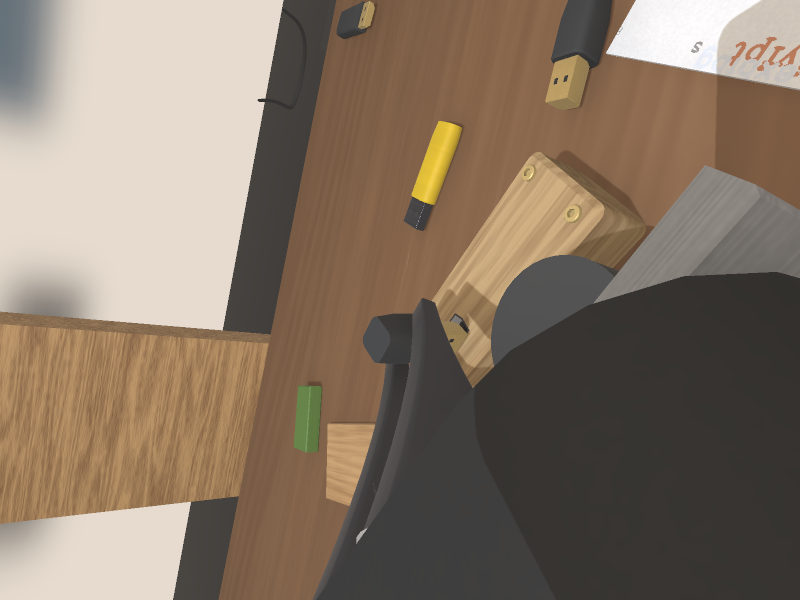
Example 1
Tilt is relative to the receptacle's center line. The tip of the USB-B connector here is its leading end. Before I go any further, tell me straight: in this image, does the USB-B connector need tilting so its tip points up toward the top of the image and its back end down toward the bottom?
No
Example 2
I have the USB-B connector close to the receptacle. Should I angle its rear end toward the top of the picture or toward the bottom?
Top
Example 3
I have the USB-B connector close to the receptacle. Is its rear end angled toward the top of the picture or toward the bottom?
Bottom
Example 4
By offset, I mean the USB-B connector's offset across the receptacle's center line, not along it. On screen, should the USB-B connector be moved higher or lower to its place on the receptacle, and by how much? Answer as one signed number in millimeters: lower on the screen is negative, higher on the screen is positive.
+1.7 mm
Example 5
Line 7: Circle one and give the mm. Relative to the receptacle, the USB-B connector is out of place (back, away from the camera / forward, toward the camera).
Forward, toward the camera, 1.9 mm
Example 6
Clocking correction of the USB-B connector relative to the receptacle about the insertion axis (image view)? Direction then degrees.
CW 5 deg
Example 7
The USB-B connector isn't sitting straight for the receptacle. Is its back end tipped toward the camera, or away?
Toward
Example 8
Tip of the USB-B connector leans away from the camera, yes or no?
Yes
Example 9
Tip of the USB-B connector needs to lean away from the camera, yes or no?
No
